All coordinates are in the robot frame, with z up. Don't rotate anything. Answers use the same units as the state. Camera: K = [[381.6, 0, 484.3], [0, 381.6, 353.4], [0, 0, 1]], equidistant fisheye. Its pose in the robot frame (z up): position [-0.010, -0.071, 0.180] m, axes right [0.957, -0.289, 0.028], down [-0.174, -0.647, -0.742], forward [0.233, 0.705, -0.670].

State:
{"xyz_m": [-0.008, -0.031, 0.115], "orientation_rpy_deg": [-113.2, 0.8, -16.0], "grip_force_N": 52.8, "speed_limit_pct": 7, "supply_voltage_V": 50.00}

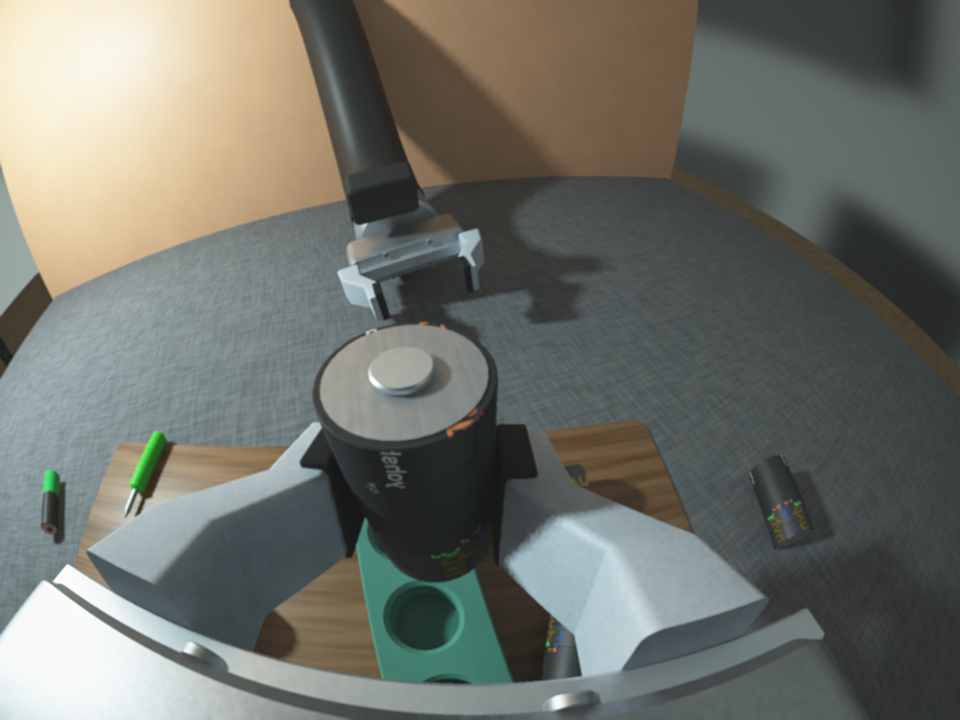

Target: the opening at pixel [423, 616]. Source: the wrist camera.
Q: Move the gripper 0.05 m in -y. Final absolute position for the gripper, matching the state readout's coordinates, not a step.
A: [-0.008, -0.081, 0.115]
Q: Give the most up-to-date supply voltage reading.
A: 50.00 V
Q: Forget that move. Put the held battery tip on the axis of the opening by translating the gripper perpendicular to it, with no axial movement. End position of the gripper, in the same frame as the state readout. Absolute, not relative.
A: [-0.021, -0.038, 0.115]
